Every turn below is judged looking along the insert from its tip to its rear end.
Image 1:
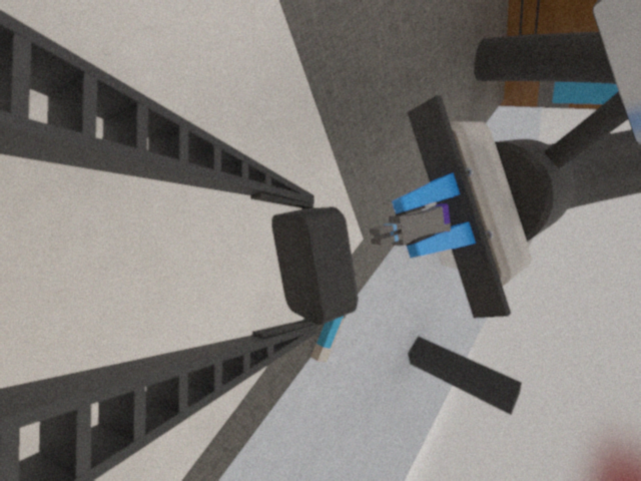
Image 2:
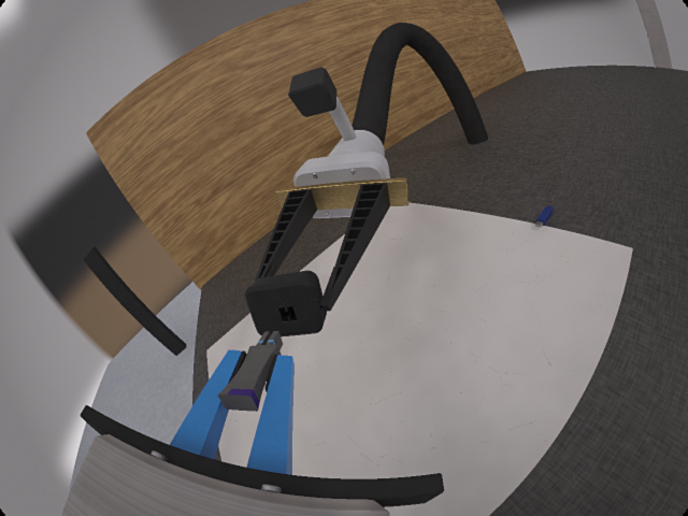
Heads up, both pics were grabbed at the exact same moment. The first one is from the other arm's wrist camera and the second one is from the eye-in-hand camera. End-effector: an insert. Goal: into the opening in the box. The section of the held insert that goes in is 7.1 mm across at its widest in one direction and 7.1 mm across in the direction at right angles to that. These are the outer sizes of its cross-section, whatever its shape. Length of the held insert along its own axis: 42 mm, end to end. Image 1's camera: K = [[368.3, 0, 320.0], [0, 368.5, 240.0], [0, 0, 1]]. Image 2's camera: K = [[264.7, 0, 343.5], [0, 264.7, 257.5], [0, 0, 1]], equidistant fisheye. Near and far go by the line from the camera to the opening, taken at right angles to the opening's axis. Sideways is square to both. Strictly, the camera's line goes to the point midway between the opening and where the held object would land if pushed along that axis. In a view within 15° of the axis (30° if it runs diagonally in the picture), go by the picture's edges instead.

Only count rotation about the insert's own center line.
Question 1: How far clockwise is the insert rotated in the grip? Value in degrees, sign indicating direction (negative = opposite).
11.8
